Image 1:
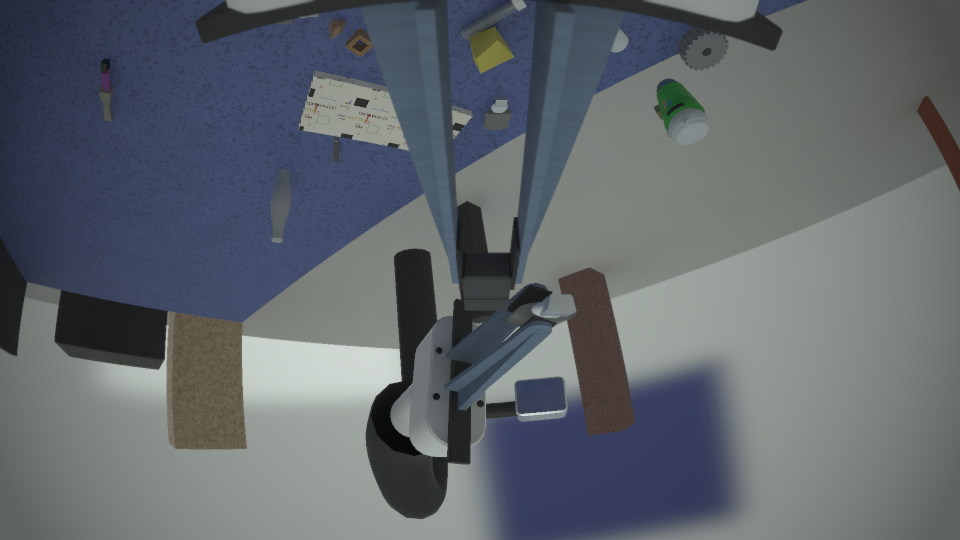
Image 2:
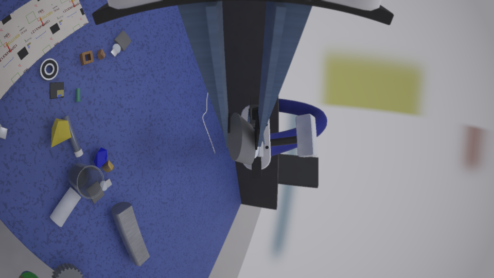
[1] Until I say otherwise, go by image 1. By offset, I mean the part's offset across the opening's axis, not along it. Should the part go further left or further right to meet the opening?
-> left
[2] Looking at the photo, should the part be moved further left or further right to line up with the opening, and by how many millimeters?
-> Further left, 31 mm
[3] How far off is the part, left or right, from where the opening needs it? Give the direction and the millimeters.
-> 31 mm right
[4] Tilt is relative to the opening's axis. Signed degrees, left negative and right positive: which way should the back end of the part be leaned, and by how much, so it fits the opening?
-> +9.3°
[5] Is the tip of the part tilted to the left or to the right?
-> The tip is tilted to the right.
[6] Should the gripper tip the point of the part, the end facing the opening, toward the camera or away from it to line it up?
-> Away from it
